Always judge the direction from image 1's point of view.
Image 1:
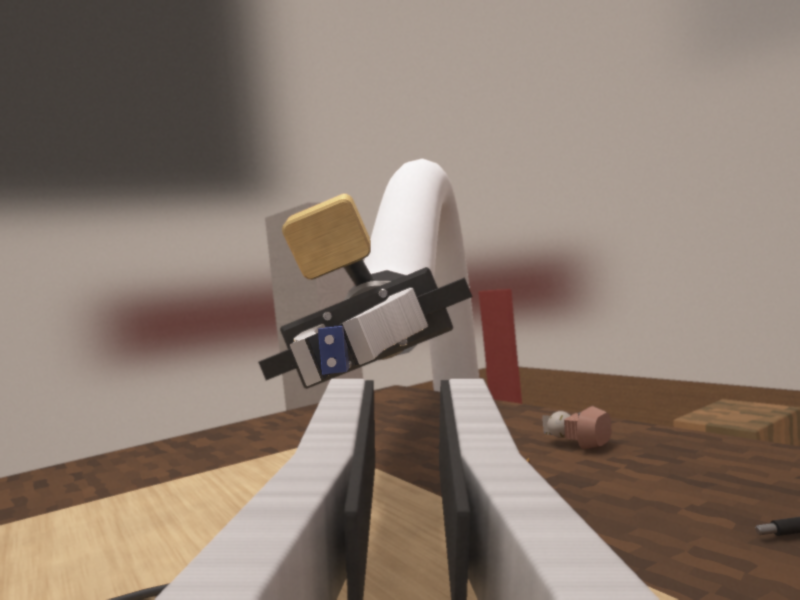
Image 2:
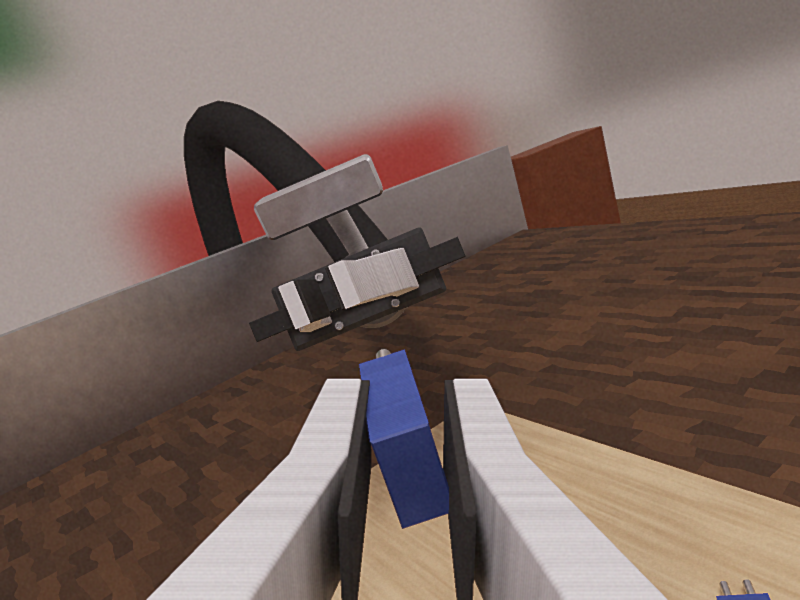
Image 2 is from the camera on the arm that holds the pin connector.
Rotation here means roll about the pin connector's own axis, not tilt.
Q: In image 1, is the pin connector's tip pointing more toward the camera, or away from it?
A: toward

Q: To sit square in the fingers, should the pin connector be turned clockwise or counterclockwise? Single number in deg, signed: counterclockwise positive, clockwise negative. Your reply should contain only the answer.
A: 16

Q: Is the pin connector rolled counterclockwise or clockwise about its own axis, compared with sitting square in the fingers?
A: clockwise
